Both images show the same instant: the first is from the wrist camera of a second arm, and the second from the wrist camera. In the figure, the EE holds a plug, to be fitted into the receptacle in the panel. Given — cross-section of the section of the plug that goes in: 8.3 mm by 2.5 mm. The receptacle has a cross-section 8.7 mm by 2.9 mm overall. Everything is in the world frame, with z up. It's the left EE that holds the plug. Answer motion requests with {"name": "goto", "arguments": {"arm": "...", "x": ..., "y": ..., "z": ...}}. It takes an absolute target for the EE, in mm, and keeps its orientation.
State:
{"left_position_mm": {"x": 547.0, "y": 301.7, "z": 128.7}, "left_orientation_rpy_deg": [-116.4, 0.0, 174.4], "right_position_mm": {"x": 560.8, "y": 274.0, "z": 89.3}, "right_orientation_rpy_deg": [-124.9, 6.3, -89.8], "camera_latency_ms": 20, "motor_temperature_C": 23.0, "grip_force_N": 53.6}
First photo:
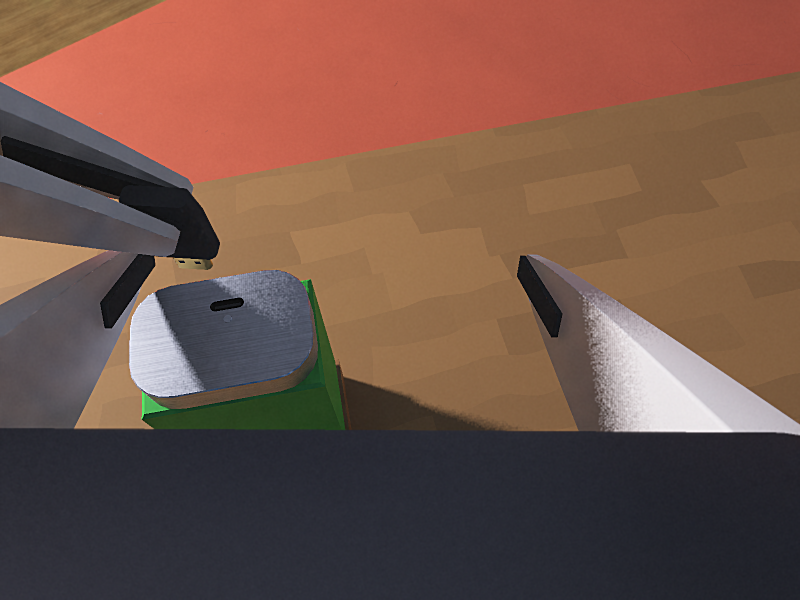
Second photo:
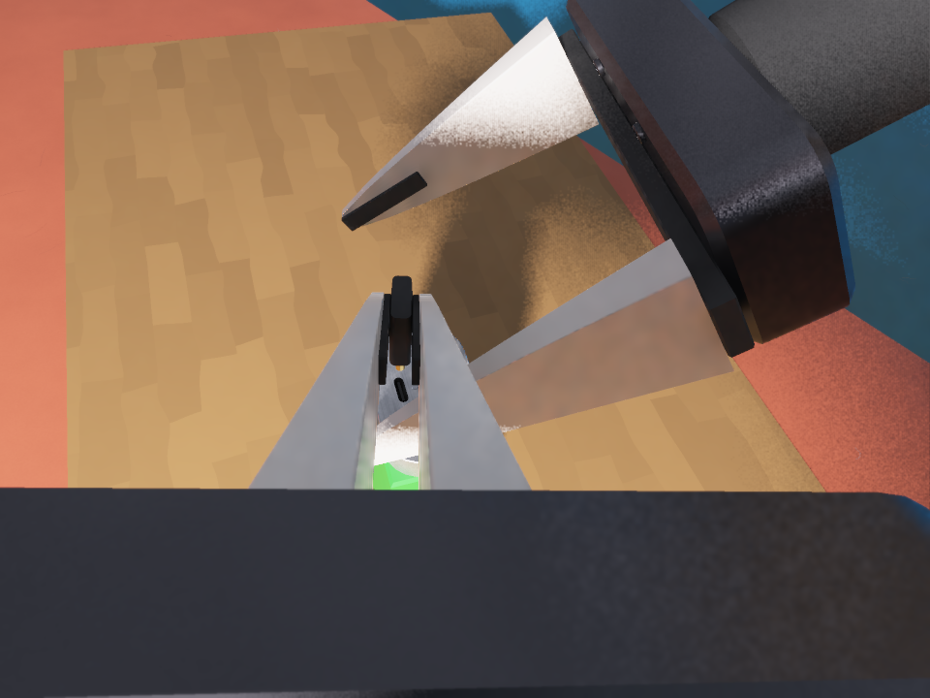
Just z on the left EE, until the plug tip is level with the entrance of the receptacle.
{"name": "goto", "arguments": {"arm": "left", "x": 547.0, "y": 301.7, "z": 109.7}}
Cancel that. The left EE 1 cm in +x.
{"name": "goto", "arguments": {"arm": "left", "x": 557.0, "y": 301.7, "z": 128.7}}
